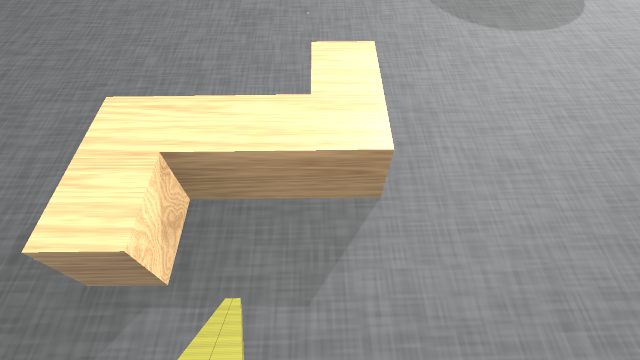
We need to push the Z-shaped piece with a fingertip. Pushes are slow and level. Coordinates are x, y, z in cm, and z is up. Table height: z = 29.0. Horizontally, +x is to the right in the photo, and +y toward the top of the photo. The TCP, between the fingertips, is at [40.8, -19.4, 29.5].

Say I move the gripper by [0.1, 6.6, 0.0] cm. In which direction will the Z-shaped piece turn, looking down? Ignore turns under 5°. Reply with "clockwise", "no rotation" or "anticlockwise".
no rotation
